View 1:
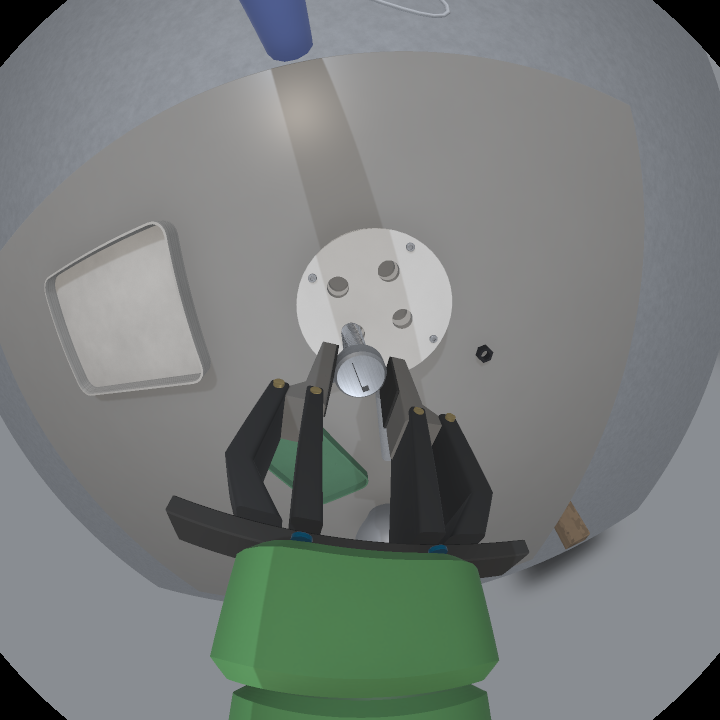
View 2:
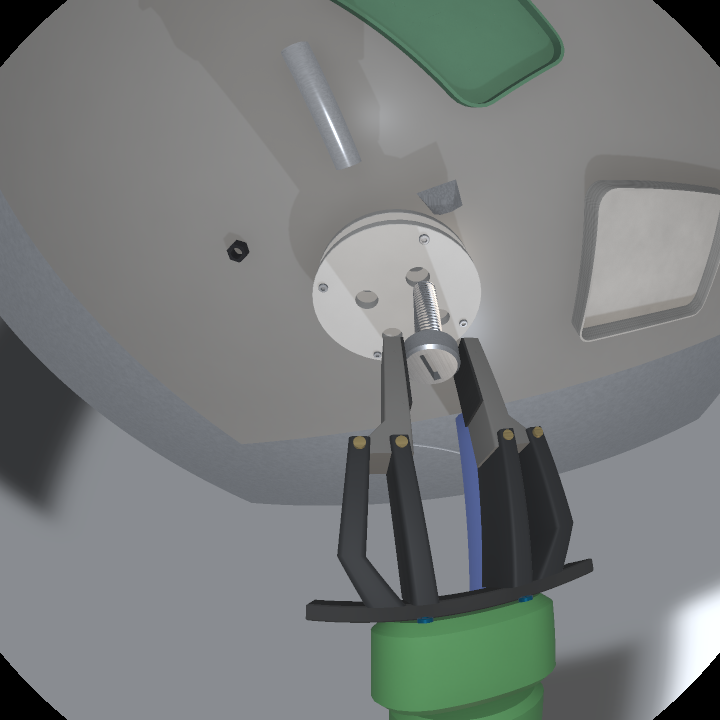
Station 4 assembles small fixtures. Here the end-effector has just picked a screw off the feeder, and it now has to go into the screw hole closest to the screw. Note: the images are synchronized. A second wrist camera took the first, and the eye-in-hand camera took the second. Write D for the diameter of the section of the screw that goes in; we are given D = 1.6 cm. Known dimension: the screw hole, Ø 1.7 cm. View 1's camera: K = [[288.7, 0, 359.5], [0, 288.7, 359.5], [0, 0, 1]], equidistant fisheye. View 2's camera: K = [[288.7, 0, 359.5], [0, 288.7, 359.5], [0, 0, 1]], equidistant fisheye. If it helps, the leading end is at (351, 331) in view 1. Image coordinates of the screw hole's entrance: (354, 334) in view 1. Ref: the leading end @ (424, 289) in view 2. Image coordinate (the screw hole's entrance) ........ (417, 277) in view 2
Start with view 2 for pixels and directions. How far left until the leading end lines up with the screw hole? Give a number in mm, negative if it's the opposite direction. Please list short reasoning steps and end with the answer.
Leading end at (424, 289), screw hole at (417, 277)
Gap along the axis ≈ 8.3 mm
Pushed straight in, it lands at (422, 283)
Its miss has a component of 3.7 px right
Scale that way ≈ 1.43 px/mm
Offset = 3.7 / 1.43 = 2.6 mm
So: 2.6

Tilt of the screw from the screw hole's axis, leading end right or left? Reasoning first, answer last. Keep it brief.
Leading end at (424, 289)
50 mm back along its center line: (429, 341)
If it were straight, that would be at (434, 341)
The difference has a component of 5.2 px left
At about 1.81 px/mm, that's 5.2 / 1.81 = 2.9 mm
Its rear end leans asin(2.9 / 50) = 3° that way, so its leading end points right
So: right

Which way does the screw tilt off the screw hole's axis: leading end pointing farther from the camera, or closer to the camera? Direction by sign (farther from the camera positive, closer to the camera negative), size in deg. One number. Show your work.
Leading end at (424, 289)
50 mm back along its center line: (429, 341)
If it were straight, that would be at (434, 341)
The difference has a component of 1.3 px closer to the camera
At about 1.29 px/mm, that's 1.3 / 1.29 = 1.0 mm
Its rear end leans asin(1.0 / 50) = 1° that way, so its leading end points farther from the camera
So: 1

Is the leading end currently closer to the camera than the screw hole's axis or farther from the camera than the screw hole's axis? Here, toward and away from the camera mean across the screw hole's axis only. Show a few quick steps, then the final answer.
View 2: leading end at (424, 289), screw hole at (417, 277)
View 1: leading end at (351, 331), screw hole at (354, 334)
Let g be the gap along the axis, d the offset away from view 2's camera, and s the offset to the right in view 2
s ≈ 2.6 mm
In view 2 it looks 9.0 mm out along the axis: 0.54 g + 0.84 d - 0.01 s = 9.0
In view 1 it looks -2.0 mm out along the axis: 0.36 g - 0.93 d - 0.02 s = -2.0
Solving: g = 8.4 mm, d = 5.3 mm
So: farther
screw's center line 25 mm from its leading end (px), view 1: (353, 344)
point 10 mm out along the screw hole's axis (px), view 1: (354, 338)
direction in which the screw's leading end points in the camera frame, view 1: [-0.11, -0.46, 0.88]
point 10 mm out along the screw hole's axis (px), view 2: (419, 285)
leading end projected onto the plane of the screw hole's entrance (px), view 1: (350, 328)

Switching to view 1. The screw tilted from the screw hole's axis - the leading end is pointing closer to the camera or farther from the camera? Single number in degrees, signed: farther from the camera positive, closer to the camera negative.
-1
